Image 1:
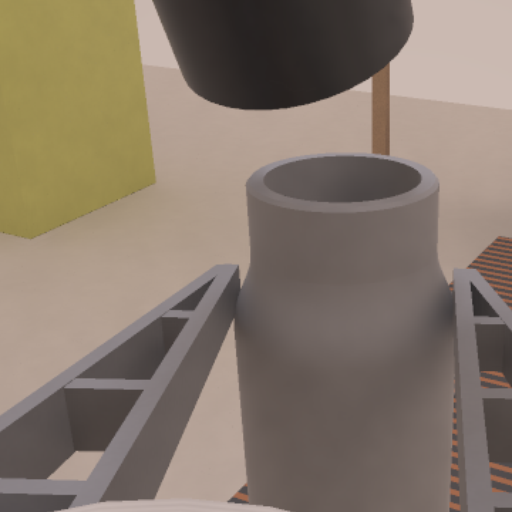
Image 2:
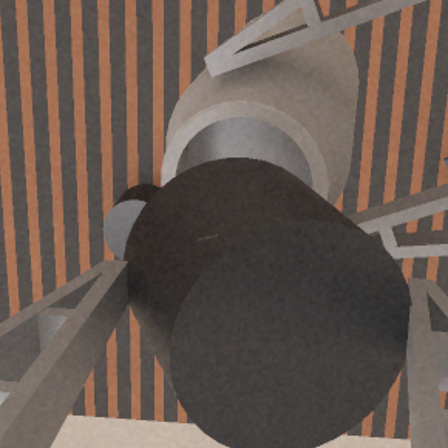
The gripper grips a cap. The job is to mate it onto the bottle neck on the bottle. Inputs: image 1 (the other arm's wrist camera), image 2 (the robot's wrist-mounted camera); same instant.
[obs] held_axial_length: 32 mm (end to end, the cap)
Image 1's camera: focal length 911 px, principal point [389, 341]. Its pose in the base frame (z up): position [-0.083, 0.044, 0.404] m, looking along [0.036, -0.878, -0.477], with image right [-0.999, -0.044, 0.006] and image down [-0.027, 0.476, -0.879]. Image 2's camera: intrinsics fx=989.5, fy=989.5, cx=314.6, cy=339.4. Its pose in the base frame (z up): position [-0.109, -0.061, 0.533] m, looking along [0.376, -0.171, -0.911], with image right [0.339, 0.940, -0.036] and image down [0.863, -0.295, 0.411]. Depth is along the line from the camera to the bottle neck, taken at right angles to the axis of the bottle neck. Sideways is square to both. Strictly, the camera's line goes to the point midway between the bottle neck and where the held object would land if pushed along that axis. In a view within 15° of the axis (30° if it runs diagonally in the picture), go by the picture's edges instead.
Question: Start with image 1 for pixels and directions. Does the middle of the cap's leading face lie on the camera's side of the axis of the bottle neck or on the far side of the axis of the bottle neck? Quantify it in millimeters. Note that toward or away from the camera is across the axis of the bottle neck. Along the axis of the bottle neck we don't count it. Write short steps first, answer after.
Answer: Image 1: leading end at [296, 38], bottle neck at [342, 177]
Image 2: leading end at [230, 263], bottle neck at [243, 186]
Let g be the gap along the axis, d the offset away from image 1's camera, and s the offset to the right in image 1
s ≈ -6.4 mm
In image 1 it looks 20.8 mm out along the axis: 0.96 g + 0.29 d + 0.01 s = 20.8
In image 2 it looks 12.5 mm out along the axis: 0.31 g + 0.74 d - 0.6 s = 12.5
Solving: g = 20.8 mm, d = 3.0 mm
So: Far side, 3.0 mm
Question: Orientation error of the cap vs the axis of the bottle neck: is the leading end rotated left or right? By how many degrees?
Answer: Right, 12°
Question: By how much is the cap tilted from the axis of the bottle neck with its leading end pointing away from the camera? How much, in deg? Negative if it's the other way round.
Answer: 22
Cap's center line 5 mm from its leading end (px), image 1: [288, 8]
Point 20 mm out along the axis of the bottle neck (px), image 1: [339, 47]
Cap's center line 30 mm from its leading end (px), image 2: [292, 338]
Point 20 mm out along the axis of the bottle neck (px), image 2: [228, 220]
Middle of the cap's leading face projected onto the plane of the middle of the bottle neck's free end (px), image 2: [245, 223]
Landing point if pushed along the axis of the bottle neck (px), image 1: [302, 172]
